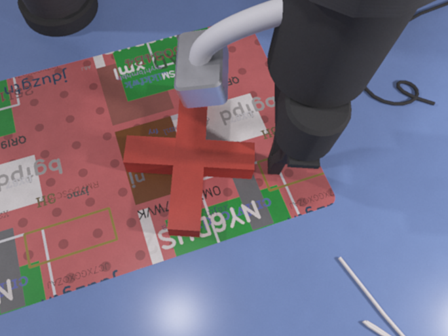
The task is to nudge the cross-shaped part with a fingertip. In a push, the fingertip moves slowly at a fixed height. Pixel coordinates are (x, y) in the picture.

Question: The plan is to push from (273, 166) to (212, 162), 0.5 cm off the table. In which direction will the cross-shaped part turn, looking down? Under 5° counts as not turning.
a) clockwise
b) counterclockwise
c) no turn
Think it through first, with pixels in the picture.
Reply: In the picture, it goes mostly left.
The center of mass is at (189, 157).
The push's line passes through the center of mass.
Pushing left, through the center of mass, slides it with almost no turn.
Answer: c
